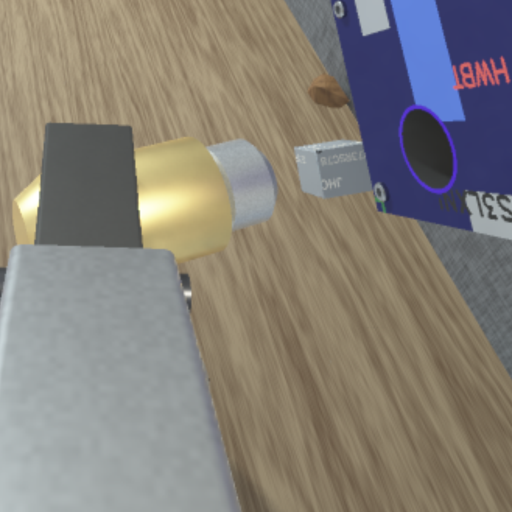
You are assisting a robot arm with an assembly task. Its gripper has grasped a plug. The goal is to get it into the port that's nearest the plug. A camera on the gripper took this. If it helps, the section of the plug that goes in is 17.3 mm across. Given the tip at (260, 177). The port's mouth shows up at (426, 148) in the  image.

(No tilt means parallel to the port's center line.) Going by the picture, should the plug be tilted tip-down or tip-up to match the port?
tip-down
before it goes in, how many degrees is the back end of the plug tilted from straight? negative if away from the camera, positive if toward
+11°
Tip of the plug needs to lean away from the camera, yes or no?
No
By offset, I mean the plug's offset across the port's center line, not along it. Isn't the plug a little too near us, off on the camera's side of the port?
Yes
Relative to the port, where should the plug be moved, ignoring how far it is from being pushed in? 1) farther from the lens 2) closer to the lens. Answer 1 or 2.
1
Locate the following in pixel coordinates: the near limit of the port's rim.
(450, 144)
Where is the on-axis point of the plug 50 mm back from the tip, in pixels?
(29, 238)
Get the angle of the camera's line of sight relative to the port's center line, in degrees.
58 degrees
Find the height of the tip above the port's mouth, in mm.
40.7 mm
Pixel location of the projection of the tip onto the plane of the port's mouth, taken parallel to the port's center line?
(439, 147)
